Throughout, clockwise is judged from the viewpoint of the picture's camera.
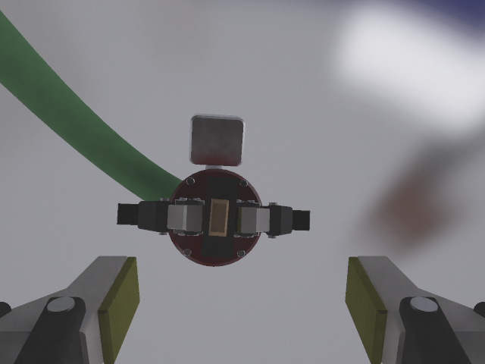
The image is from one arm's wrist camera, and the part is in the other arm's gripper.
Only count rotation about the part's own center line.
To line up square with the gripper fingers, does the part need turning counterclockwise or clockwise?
counterclockwise
